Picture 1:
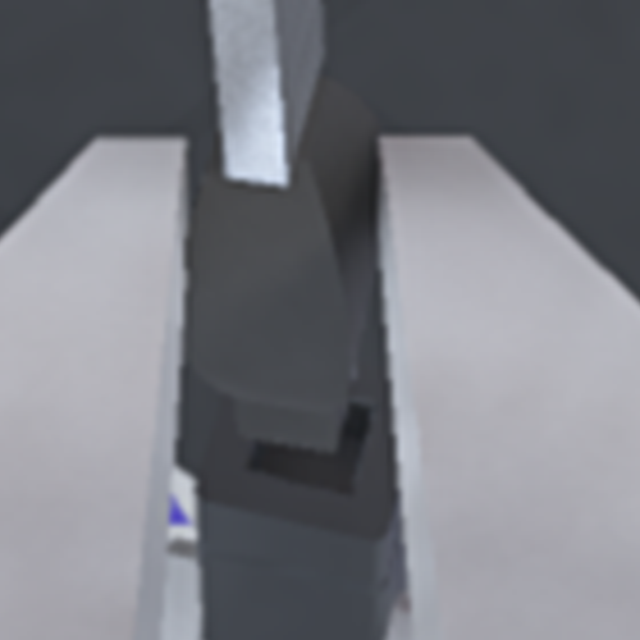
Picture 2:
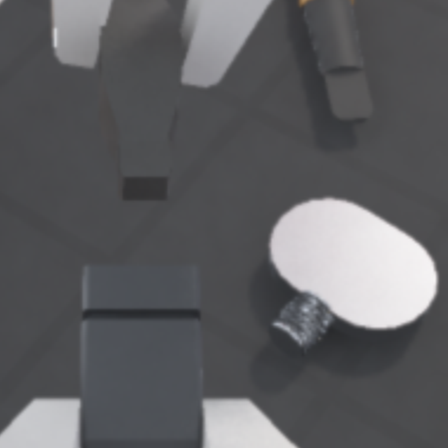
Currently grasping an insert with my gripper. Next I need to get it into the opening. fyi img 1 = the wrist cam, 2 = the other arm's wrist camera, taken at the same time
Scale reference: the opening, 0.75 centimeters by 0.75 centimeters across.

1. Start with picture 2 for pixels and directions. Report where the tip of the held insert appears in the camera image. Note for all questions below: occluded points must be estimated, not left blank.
[145, 188]

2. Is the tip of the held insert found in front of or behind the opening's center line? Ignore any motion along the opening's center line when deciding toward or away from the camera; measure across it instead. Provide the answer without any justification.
in front

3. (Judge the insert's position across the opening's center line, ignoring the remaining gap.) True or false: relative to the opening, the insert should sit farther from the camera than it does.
True

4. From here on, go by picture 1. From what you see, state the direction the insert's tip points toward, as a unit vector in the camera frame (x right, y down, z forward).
[0.06, 0.72, 0.69]

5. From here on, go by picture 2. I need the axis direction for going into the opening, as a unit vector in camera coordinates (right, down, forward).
[0.00, 0.89, -0.46]

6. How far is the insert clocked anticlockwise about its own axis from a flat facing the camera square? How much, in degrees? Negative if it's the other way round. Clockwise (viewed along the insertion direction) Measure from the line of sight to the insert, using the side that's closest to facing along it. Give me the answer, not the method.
4

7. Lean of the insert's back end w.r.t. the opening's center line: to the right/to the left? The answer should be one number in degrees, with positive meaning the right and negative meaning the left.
-2

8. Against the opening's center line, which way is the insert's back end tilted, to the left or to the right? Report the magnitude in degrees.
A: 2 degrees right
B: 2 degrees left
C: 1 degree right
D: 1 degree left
B

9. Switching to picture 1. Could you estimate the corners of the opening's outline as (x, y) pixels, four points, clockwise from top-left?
[274, 382], [374, 404], [350, 492], [247, 468]

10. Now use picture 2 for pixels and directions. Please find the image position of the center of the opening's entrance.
[141, 291]

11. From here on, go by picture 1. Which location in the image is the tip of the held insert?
[298, 409]

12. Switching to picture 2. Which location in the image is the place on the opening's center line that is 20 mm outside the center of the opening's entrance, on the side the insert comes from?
[141, 159]

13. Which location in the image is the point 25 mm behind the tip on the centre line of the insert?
[137, 34]

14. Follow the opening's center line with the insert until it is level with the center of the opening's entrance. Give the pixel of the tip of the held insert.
[145, 270]

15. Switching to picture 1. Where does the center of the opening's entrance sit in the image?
[311, 436]

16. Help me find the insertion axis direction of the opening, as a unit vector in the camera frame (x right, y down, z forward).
[0.02, 0.71, 0.70]

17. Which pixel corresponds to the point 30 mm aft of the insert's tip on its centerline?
[276, 112]

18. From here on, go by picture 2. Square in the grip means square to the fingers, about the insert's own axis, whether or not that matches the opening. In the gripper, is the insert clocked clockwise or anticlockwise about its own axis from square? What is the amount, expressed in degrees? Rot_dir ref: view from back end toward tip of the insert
clockwise, 13 degrees

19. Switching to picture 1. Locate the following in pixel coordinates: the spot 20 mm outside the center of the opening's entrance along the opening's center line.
[312, 268]

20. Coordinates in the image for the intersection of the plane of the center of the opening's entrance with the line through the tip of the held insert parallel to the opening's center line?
[298, 504]
